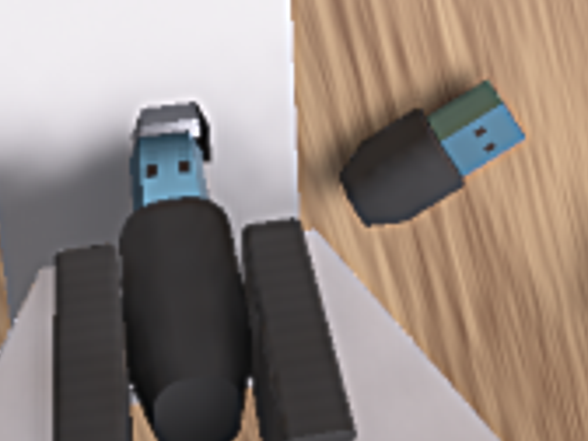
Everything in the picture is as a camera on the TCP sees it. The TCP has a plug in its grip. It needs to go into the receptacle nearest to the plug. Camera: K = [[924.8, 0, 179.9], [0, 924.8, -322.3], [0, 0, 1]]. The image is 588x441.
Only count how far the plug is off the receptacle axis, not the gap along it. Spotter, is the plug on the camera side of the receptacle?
No
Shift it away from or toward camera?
Toward
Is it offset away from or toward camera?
Away
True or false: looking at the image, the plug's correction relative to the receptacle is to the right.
True
